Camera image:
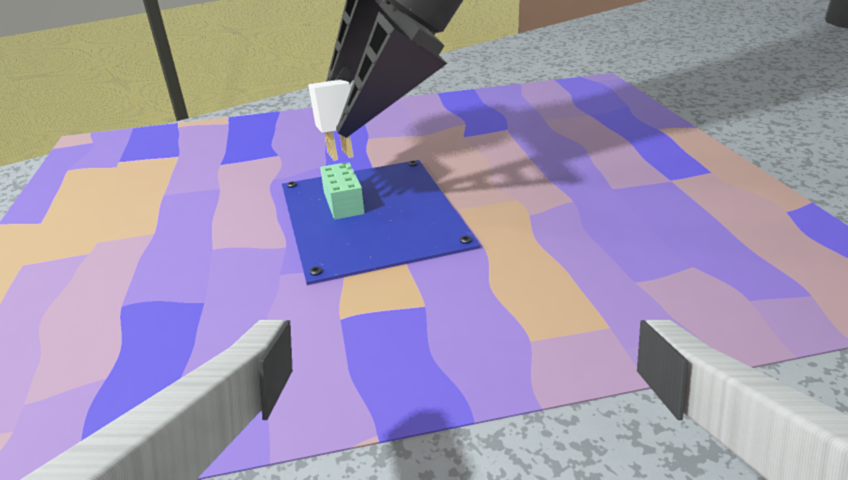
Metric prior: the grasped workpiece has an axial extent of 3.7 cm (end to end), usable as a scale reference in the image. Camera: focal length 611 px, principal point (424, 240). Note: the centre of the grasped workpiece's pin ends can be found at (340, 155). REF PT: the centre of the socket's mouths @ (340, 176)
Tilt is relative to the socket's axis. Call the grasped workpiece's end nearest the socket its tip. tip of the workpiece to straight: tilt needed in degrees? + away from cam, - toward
+15°
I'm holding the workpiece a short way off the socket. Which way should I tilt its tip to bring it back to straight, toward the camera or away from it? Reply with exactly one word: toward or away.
away
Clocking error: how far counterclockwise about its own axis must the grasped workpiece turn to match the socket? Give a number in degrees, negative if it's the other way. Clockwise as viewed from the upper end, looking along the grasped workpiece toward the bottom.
1
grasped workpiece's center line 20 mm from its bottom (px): (333, 116)
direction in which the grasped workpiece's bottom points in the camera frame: [0.13, 0.94, 0.32]
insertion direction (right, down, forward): [0.04, 0.84, 0.55]
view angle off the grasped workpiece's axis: 81°
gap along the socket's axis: 12.5 mm
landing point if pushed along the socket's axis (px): (342, 176)
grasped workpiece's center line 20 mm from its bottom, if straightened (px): (335, 119)
